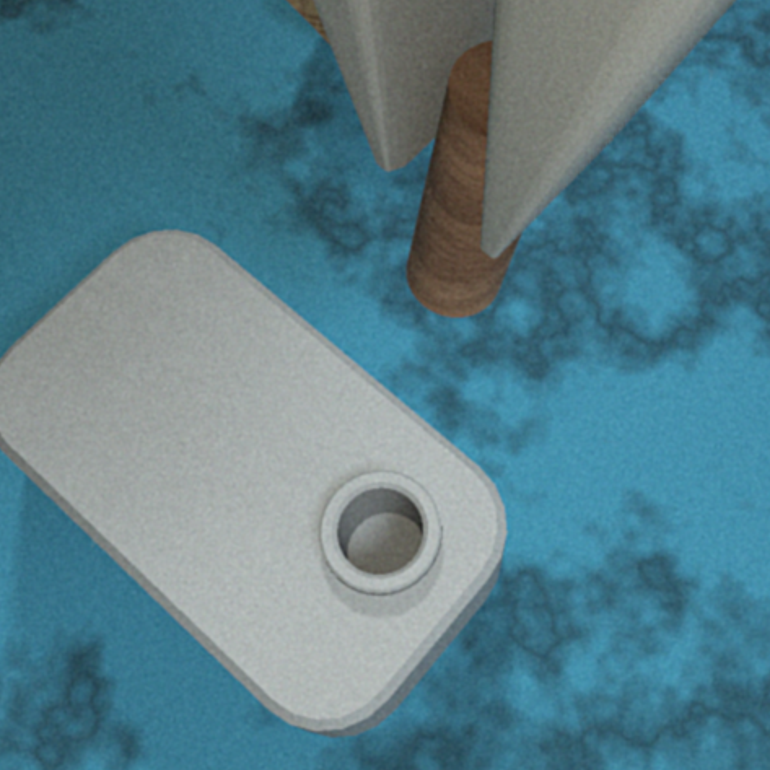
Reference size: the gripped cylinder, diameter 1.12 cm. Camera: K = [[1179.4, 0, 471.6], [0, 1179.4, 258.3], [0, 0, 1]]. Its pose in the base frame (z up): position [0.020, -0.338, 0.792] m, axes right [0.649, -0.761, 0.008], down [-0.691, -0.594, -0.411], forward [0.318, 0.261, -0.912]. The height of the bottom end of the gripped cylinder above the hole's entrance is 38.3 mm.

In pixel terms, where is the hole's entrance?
(380, 529)

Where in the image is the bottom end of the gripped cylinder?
(453, 273)

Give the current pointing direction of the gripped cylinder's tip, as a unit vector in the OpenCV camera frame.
[-0.15, 0.45, 0.88]

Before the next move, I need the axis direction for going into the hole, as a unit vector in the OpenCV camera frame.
[-0.01, 0.41, 0.91]

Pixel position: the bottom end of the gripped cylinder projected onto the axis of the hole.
(357, 458)

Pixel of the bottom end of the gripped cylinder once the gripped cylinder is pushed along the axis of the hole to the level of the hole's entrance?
(455, 378)

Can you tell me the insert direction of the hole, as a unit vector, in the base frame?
[0.00, 0.00, -1.00]

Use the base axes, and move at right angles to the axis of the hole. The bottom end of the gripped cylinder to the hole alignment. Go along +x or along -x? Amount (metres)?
-x, 0.0233 m

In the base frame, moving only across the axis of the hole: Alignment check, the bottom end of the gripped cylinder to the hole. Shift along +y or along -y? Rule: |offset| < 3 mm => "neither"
-y

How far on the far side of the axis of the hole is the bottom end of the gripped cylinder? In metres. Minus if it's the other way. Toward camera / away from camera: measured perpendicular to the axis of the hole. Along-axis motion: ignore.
0.0202

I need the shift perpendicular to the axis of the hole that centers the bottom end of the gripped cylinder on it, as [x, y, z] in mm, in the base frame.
[-23.3, -6.4, 0.0]

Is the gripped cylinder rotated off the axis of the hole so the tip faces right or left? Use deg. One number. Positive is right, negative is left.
-8

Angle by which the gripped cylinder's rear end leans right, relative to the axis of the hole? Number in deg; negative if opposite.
8

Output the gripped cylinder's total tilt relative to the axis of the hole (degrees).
9°
